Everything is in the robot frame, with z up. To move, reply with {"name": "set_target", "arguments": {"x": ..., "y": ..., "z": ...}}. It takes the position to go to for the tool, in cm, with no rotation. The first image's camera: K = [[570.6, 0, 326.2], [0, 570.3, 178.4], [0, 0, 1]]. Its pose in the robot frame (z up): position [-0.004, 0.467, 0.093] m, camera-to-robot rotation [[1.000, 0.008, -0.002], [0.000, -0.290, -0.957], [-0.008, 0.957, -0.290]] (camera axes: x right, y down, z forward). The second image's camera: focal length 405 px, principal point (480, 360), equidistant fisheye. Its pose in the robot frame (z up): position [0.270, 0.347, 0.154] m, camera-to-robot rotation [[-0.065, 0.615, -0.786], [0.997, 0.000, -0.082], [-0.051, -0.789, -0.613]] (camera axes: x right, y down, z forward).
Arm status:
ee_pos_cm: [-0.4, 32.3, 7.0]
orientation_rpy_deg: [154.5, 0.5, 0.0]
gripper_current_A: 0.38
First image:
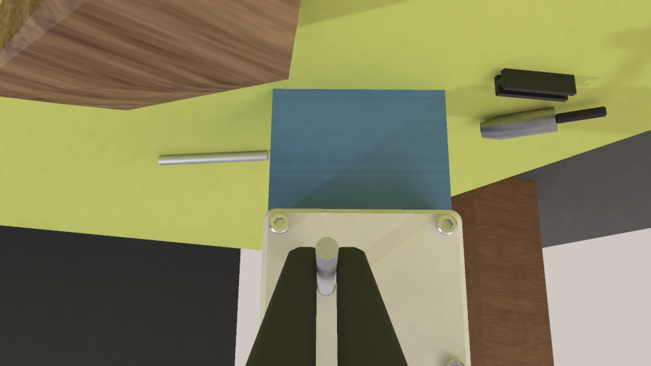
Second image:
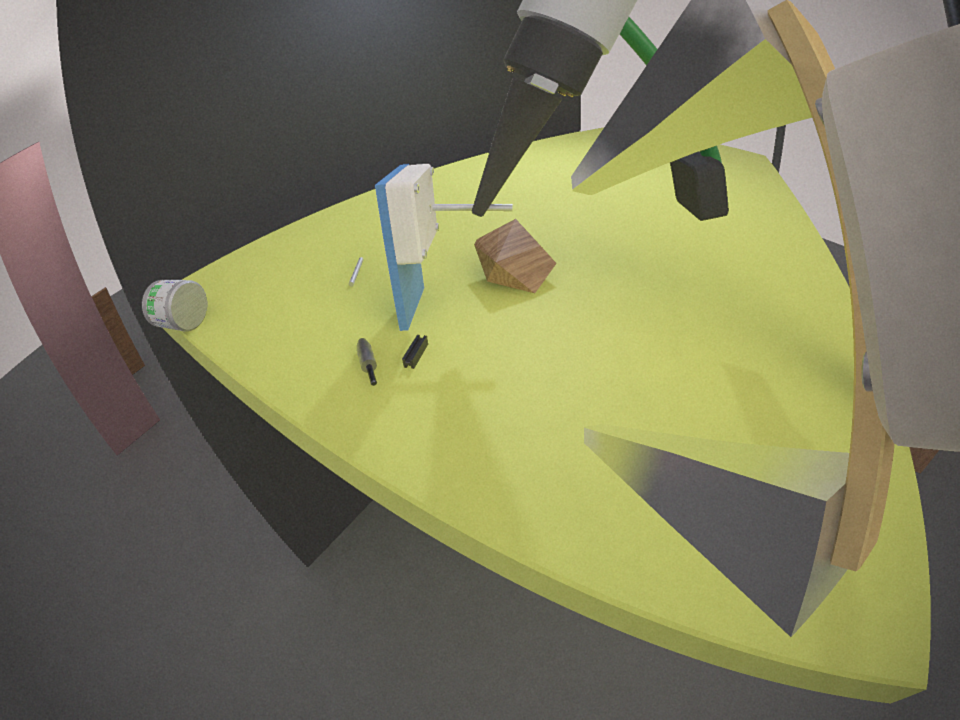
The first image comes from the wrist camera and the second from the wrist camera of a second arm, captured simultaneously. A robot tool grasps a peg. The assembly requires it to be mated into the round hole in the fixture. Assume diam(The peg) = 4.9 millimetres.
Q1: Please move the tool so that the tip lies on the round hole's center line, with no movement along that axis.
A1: {"name": "set_target", "arguments": {"x": -0.4, "y": 32.3, "z": 6.9}}
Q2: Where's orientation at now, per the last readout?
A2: [154.5, 0.5, 0.0]
